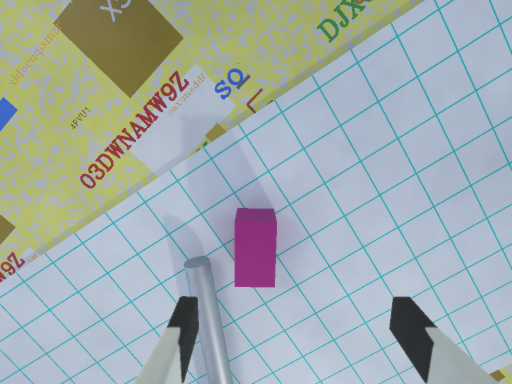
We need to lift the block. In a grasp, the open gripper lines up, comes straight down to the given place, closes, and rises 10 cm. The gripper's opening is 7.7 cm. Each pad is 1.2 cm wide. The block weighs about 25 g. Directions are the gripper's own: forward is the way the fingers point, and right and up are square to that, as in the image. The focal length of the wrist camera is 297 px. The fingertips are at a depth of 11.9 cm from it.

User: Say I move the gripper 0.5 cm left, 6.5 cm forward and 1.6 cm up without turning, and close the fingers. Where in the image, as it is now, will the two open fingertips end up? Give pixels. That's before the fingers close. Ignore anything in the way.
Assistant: (210, 222) and (337, 222)

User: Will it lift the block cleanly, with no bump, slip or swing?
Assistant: Yes

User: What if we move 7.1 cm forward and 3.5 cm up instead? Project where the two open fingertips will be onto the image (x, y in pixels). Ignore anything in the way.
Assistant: (217, 188) and (344, 189)

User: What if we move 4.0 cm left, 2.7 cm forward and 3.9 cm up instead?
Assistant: (119, 200) and (287, 201)

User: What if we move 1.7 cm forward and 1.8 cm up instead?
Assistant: (204, 252) and (377, 253)
